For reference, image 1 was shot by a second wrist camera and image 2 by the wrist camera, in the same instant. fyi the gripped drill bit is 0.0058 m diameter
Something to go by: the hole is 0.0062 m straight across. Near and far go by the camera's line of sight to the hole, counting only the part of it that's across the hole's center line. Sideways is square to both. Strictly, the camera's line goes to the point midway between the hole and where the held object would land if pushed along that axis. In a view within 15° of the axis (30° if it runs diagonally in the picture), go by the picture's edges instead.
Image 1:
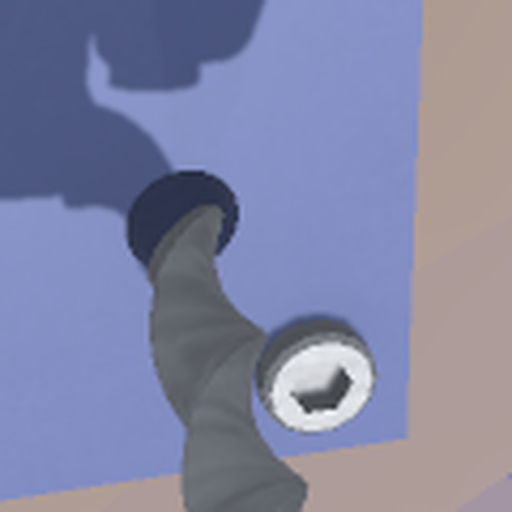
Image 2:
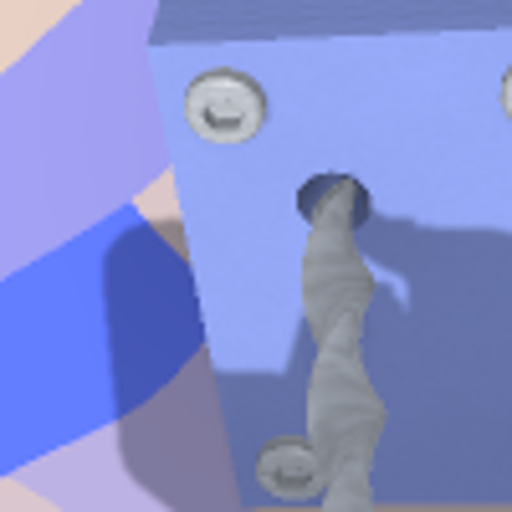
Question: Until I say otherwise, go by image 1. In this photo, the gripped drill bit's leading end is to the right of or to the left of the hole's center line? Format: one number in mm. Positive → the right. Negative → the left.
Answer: -0.5
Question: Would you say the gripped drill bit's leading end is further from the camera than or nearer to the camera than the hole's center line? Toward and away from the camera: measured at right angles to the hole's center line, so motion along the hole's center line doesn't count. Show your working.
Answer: Image 1: leading end at (184, 246), hole at (182, 222)
Image 2: leading end at (333, 205), hole at (334, 203)
Let g be the gap along the axis, d the offset away from image 1's camera, and s the offset to the right in image 1
s ≈ -0.5 mm
In image 1 it looks 1.2 mm out along the axis: 0.53 g + 0.85 d = 1.2
In image 2 it looks 0.2 mm out along the axis: 0.62 g - 0.6 d + 0.5 s = 0.2
Solving: g = 1.3 mm, d = 0.6 mm
Answer: Further
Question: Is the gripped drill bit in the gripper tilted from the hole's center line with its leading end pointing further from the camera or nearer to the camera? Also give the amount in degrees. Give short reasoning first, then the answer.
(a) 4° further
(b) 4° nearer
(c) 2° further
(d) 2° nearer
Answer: If it were straight, the gripped drill bit would be seen about 32° from end-on
It's seen about 28° from end-on
Its rear end leans 32 - 28 = 4° nearer to the camera, so its leading end points further from the camera
Answer: a
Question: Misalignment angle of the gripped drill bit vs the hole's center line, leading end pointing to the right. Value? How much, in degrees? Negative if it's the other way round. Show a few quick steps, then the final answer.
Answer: Leading end at (184, 246)
20 mm back along its center line: (231, 438)
If it were straight, that would be at (292, 440)
The difference has a component of 51.9 px to the left
At about 21.21 px/mm, that's 51.9 / 21.21 = 2.4 mm
Its rear end leans asin(2.4 / 20) = 7° that way, so its leading end points to the right
Answer: 7
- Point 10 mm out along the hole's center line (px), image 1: (232, 312)
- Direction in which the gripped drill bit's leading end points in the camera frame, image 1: [0.05, -0.55, 0.83]
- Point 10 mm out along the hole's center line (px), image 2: (320, 282)
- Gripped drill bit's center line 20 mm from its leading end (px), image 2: (344, 375)
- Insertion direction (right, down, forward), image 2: [0.10, -0.58, 0.81]
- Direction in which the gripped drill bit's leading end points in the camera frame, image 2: [-0.05, -0.58, 0.81]
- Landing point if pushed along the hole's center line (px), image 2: (335, 195)
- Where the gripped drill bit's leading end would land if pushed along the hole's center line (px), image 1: (178, 235)
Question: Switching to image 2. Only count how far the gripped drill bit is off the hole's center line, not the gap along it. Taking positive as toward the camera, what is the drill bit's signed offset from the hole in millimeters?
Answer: +0.8 mm
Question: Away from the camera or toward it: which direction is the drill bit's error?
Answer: Toward the camera.
